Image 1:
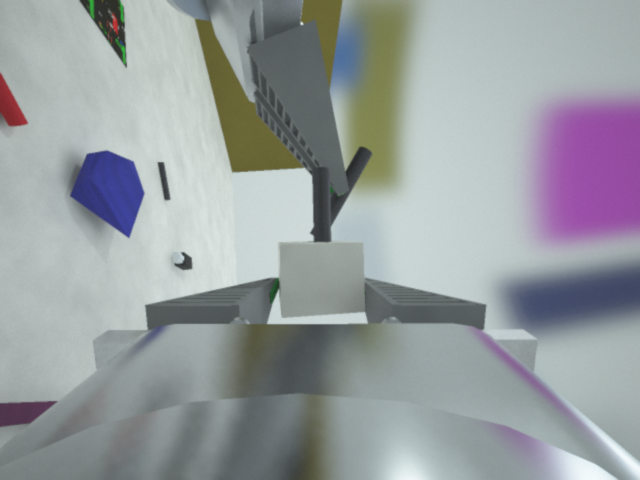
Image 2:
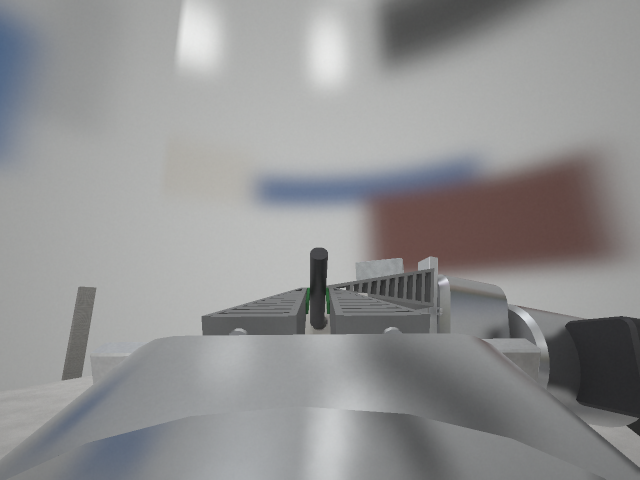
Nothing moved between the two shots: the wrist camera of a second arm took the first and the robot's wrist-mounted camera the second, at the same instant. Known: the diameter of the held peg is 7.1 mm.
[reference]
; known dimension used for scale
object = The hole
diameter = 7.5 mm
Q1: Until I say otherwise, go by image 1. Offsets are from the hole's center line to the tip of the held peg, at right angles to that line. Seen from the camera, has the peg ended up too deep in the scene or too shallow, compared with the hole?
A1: Too deep

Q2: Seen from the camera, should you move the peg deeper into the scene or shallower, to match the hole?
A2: Shallower

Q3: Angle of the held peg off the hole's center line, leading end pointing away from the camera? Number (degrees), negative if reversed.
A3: -4

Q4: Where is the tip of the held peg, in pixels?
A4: (316, 237)

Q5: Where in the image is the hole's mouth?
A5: (316, 241)

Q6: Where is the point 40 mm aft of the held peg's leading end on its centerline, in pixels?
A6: (359, 162)

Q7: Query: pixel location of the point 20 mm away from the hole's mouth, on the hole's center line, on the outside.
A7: (315, 197)

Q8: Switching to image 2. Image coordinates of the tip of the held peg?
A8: (317, 321)

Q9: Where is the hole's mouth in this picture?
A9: (319, 321)

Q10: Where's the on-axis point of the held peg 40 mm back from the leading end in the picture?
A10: (318, 264)

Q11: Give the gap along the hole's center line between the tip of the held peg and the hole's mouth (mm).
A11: 2.0 mm

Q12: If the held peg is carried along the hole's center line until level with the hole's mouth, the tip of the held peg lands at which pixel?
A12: (317, 321)

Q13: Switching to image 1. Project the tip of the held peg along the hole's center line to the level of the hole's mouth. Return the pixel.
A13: (316, 241)
